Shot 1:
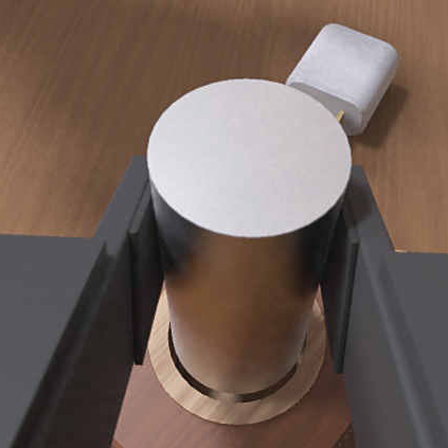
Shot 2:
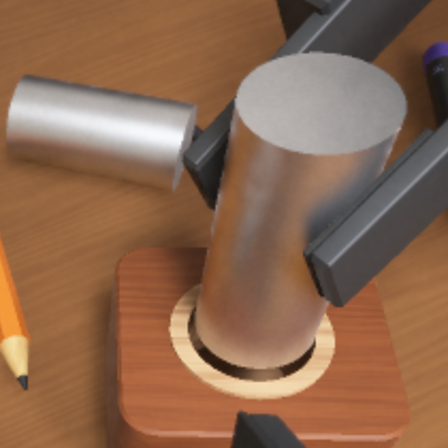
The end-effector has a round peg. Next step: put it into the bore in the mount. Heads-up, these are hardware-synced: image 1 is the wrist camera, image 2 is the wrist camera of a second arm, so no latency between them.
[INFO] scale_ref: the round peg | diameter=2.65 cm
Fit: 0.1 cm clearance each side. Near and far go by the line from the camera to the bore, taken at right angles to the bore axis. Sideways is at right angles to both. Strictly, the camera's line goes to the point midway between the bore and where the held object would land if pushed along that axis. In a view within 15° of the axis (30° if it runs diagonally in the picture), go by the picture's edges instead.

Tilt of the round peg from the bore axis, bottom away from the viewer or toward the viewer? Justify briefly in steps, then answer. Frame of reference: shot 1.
Bottom at [238, 329]
50 mm back along its center line: [248, 179]
If it were straight, that would be at [243, 193]
The difference has a component of 14.4 px away from the viewer
At about 6.04 px/mm, that's 14.4 / 6.04 = 2.4 mm
Its upper end leans asin(2.4 / 50) = 3° that way, so its bottom points toward the viewer
=> toward
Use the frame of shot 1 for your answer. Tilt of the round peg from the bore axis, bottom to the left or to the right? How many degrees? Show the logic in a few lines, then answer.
Bottom at [238, 329]
50 mm back along its center line: [248, 179]
If it were straight, that would be at [243, 193]
The difference has a component of 3.7 px to the right
At about 7.28 px/mm, that's 3.7 / 7.28 = 0.5 mm
Its upper end leans asin(0.5 / 50) = 1° that way, so its bottom points to the left
=> left, 1°
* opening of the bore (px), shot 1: [237, 333]
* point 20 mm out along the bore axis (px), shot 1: [239, 292]
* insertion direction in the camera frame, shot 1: [-0.03, 0.54, 0.84]
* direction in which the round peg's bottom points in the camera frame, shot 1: [-0.04, 0.58, 0.81]
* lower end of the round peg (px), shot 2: [254, 321]
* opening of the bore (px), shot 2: [251, 331]
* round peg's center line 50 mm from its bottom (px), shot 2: [310, 133]
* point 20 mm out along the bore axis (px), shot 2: [273, 268]
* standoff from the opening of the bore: 3.1 mm
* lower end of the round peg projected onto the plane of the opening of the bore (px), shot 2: [251, 330]
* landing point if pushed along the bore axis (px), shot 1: [238, 334]
